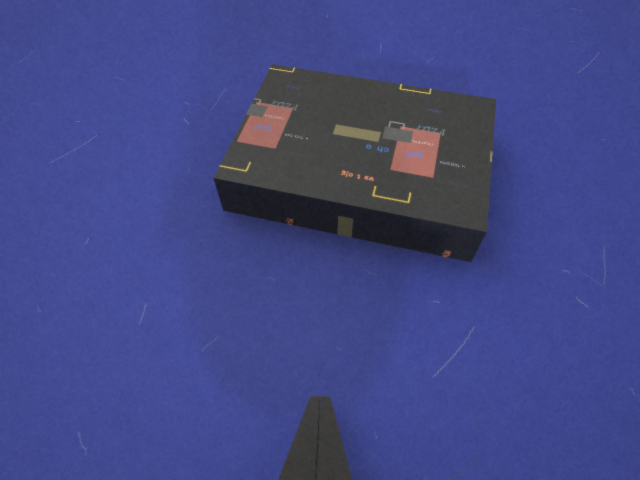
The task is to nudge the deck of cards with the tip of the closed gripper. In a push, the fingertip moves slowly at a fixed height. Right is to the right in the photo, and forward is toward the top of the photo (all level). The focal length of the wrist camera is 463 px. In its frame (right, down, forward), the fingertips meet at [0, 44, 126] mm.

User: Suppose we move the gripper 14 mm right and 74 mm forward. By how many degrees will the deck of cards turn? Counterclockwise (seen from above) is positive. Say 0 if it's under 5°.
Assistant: 0

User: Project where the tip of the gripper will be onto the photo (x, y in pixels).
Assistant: [359, 190]

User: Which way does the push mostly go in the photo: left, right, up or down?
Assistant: up

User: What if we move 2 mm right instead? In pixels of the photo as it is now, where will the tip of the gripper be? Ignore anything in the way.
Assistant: [326, 401]
